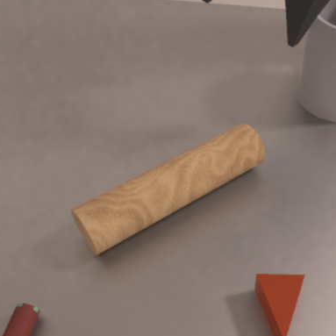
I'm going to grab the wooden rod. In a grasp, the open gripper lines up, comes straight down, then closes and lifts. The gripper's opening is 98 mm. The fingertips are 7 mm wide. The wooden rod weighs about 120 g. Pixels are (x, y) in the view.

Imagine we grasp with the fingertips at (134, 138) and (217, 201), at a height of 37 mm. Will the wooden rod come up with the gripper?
No.
